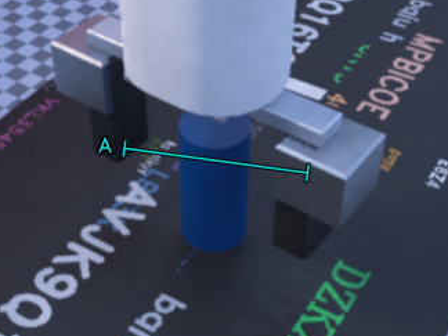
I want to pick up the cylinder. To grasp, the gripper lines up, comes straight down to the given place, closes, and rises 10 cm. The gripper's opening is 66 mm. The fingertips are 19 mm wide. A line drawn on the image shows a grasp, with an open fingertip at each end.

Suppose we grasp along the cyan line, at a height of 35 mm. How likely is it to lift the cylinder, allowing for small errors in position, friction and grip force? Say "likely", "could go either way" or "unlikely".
likely
